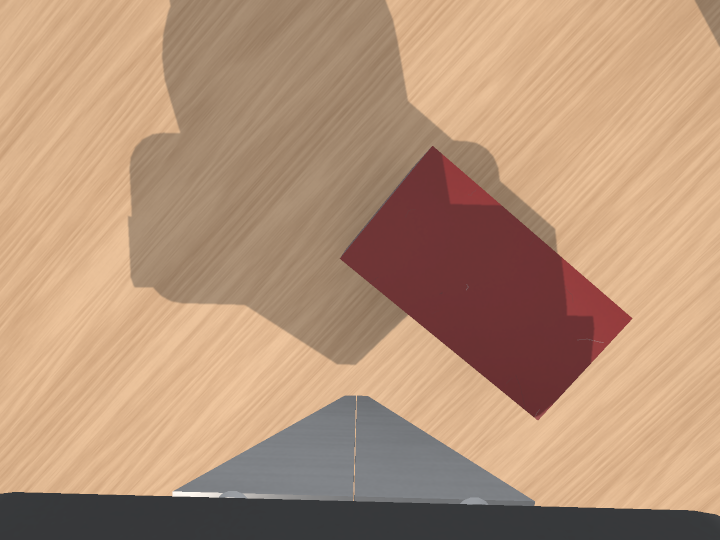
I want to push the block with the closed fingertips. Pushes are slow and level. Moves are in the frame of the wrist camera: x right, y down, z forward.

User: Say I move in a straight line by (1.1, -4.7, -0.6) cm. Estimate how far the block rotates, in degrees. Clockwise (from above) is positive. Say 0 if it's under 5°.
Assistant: 34

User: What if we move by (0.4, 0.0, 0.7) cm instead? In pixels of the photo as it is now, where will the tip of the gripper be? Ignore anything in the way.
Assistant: (368, 411)

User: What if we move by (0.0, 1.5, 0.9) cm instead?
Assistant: (356, 460)
